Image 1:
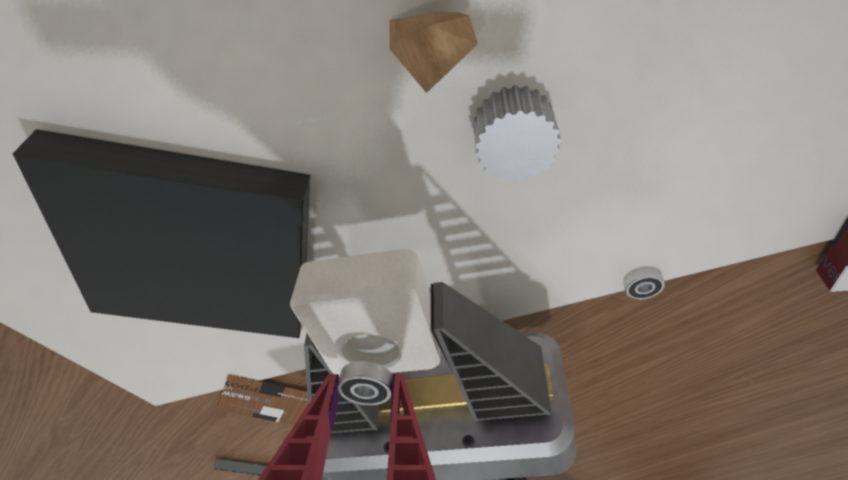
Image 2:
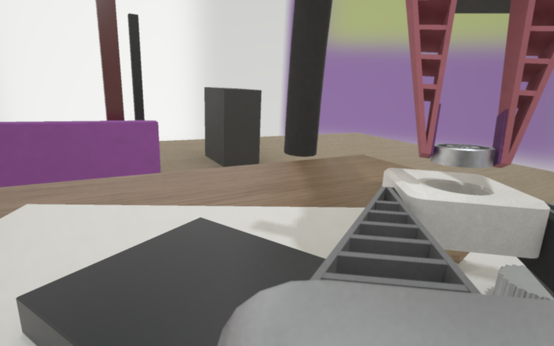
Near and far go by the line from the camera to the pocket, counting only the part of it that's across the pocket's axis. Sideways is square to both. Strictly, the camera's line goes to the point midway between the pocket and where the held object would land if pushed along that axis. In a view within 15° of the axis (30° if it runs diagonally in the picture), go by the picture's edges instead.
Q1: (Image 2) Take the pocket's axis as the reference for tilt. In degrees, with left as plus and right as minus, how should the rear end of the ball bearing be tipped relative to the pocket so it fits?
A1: -2°
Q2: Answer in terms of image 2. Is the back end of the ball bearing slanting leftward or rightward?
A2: It slants leftward.
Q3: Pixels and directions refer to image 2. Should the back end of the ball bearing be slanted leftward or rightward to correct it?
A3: It should be slanted rightward.
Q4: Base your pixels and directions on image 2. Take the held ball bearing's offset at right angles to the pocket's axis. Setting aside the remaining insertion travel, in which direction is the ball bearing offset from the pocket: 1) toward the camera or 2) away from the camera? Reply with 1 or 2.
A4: 1
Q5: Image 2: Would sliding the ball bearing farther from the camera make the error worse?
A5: No
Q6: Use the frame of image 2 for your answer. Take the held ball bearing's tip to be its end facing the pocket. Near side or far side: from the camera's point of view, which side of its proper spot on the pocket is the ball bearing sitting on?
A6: Near side
